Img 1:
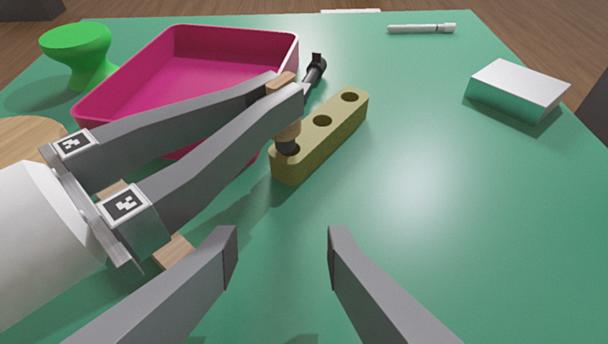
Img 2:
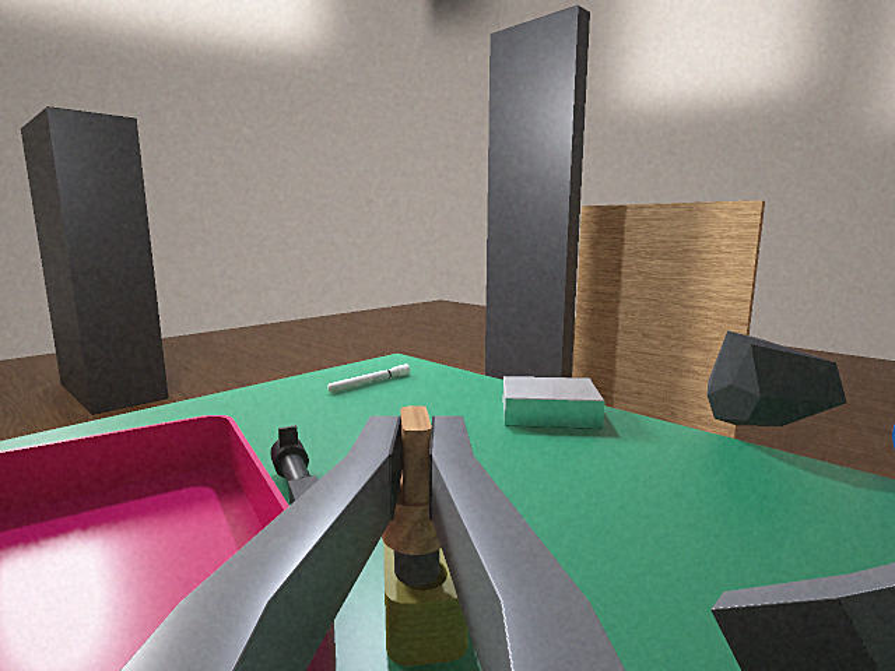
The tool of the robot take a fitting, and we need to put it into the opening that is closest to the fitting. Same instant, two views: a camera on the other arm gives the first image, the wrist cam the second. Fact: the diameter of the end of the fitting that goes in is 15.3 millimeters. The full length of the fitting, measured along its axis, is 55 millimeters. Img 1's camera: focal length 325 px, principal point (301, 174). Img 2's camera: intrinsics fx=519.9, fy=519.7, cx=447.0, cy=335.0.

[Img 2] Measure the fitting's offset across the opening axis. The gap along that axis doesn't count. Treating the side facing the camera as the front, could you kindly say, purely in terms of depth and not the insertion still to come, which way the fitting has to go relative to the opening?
Toward the back
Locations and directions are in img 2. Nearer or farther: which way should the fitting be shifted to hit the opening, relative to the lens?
Farther
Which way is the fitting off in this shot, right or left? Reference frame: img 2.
It's off to the left.
